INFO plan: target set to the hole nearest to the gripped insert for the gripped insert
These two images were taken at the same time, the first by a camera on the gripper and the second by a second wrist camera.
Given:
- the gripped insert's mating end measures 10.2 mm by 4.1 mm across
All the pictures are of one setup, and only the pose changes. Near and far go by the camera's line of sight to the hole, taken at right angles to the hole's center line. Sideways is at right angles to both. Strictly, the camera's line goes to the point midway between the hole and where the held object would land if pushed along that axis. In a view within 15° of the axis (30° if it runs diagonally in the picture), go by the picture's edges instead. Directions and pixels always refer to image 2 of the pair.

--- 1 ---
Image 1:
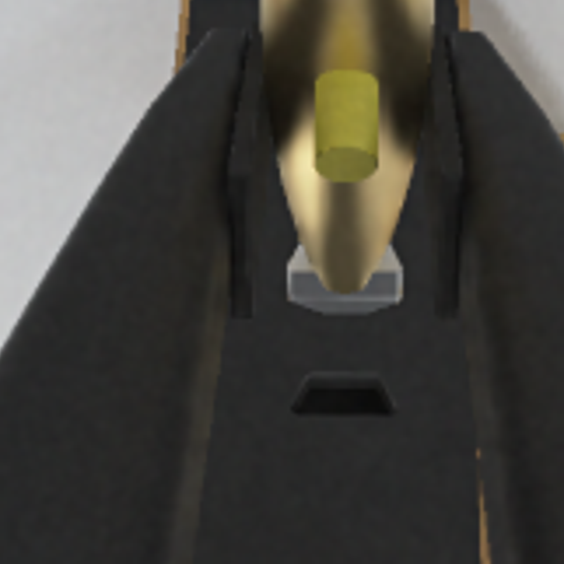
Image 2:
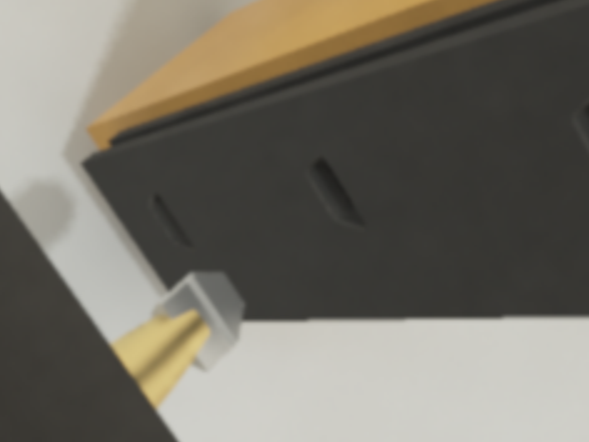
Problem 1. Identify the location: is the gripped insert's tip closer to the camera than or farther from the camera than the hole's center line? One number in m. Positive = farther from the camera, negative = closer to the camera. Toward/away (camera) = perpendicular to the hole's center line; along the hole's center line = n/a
0.0000
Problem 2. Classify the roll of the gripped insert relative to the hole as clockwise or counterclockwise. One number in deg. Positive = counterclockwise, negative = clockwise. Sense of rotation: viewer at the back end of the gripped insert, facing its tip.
0
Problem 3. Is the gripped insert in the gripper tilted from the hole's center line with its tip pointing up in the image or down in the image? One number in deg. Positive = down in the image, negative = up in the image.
0
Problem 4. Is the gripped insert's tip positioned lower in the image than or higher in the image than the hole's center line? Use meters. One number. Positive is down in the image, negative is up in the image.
0.0000
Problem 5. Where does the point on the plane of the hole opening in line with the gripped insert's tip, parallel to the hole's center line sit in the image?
(332, 194)

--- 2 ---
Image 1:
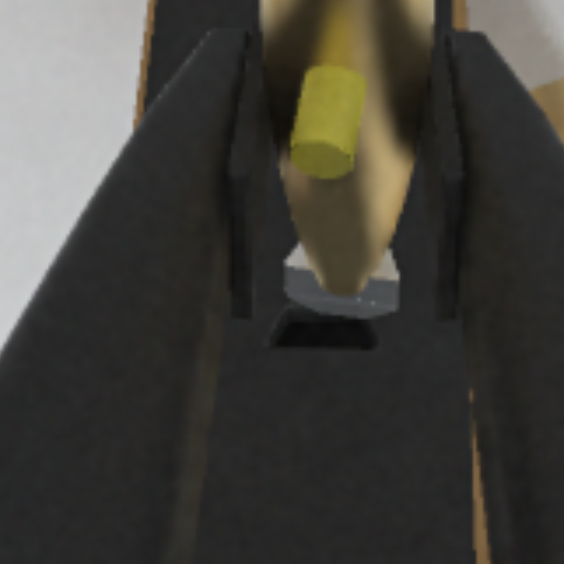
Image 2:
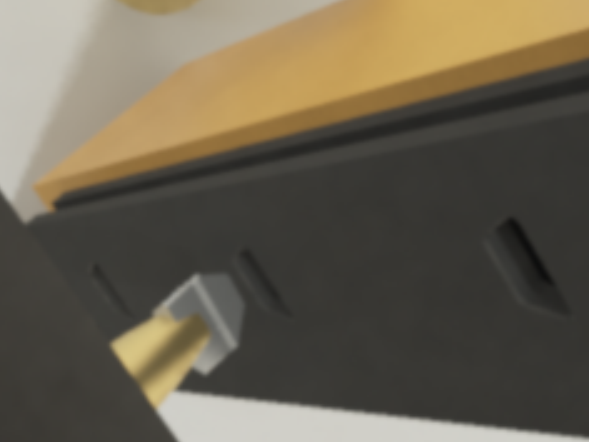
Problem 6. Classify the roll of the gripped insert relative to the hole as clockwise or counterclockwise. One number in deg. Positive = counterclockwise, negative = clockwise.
-8
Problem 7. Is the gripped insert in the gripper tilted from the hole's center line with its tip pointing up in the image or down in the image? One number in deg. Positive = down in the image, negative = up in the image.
0
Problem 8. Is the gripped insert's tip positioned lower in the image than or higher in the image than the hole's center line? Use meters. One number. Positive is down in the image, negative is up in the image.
-0.0019
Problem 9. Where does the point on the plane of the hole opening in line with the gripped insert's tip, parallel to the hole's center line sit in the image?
(249, 271)

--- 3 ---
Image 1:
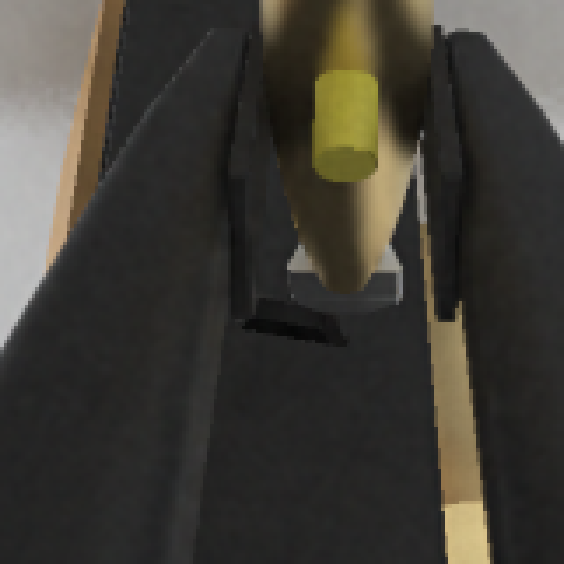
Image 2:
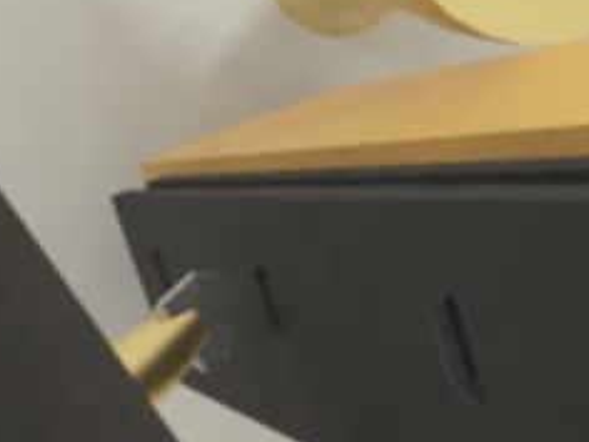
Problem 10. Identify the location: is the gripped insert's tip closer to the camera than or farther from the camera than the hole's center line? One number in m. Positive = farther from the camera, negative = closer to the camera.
-0.0017
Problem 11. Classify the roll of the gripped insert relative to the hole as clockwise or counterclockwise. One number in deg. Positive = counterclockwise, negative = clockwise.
0
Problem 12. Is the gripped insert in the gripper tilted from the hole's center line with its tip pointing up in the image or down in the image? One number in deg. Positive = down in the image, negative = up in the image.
-18
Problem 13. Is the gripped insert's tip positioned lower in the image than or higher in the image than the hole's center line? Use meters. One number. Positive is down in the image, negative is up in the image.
-0.0035
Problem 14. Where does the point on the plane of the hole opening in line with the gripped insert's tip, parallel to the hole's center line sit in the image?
(260, 275)

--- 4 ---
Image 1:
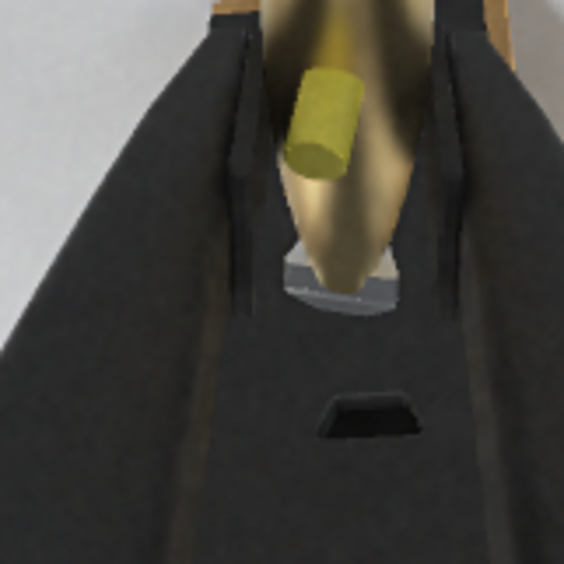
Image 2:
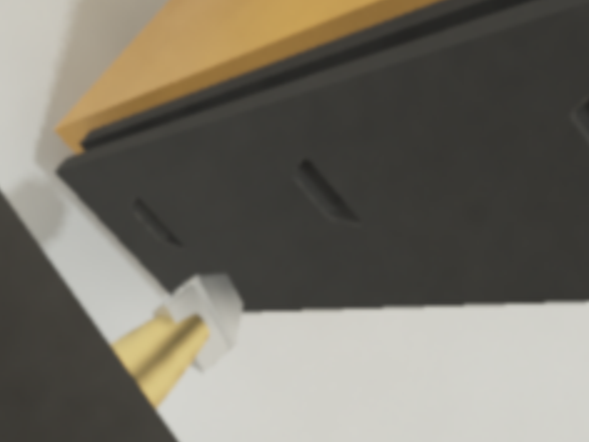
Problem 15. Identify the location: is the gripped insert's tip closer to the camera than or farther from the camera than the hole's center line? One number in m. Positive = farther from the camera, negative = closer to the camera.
0.0044
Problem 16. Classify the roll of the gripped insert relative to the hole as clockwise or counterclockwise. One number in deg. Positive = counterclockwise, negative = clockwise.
-10
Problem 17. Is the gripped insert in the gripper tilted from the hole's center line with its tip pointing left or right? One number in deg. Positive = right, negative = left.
8
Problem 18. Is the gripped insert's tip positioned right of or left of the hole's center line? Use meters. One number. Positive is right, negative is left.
-0.0017
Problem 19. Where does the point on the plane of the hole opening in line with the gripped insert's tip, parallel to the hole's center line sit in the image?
(299, 200)

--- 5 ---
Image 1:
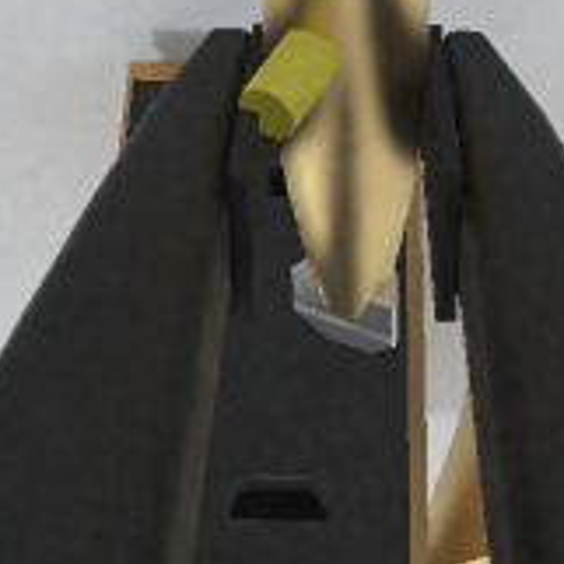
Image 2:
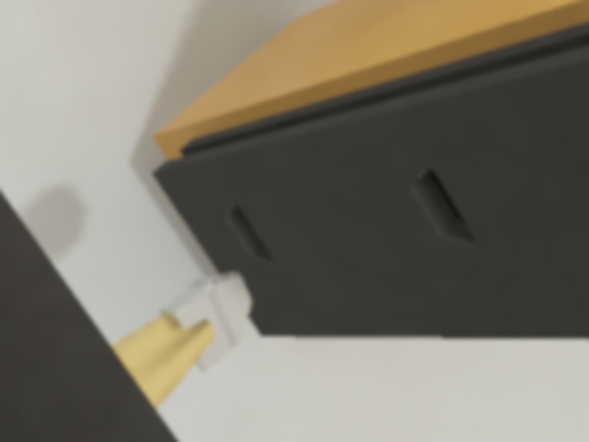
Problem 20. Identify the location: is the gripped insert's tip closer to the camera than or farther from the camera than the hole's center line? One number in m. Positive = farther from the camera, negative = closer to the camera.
0.0027
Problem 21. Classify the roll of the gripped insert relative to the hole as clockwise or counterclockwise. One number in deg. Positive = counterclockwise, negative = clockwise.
-26
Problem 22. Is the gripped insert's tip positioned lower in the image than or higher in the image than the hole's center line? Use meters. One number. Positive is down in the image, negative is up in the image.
-0.0093
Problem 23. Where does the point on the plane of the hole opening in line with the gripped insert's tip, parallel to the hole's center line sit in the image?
(373, 163)

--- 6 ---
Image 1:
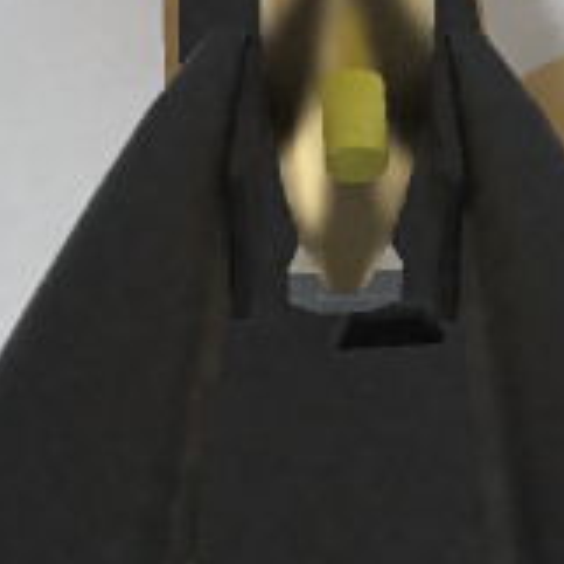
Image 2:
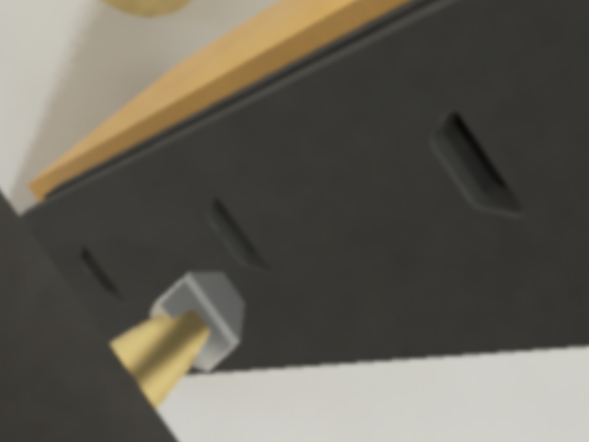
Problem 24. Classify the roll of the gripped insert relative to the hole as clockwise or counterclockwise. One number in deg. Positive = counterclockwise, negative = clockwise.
-1
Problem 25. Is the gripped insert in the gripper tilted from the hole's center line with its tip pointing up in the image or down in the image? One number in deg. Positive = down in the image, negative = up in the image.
0
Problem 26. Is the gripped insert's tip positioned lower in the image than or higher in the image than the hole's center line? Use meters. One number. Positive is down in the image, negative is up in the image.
0.0042
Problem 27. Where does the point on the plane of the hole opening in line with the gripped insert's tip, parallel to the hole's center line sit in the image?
(253, 266)
